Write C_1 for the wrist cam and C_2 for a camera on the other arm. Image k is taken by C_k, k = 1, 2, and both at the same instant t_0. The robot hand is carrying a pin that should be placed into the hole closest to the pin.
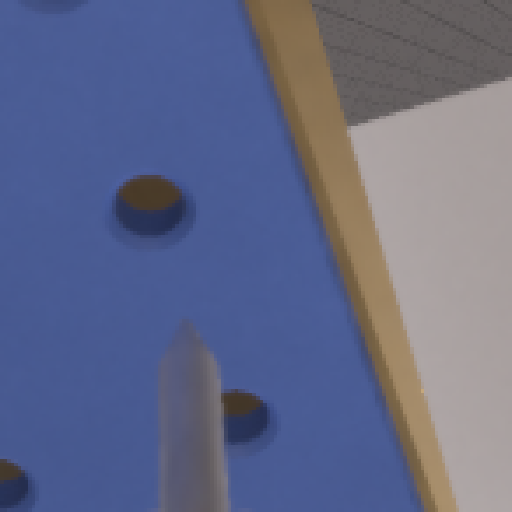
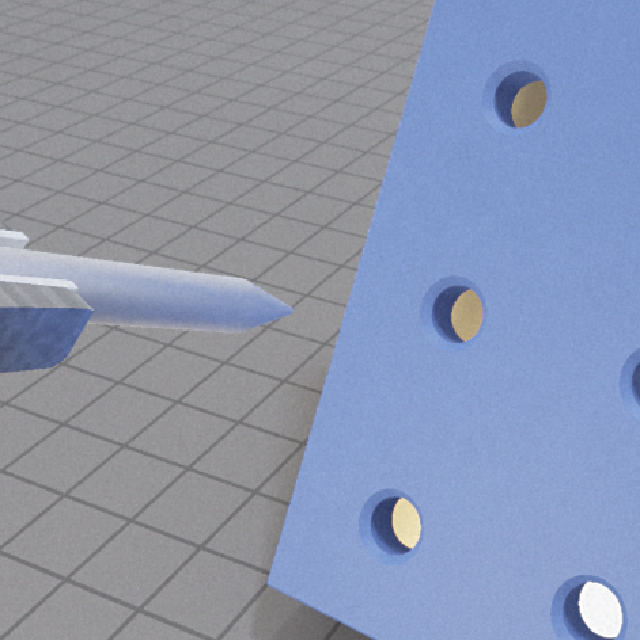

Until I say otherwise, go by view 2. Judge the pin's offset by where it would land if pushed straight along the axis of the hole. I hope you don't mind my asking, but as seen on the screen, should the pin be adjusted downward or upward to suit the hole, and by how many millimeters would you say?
Upward, 1.3 mm
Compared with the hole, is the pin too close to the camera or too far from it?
Too far
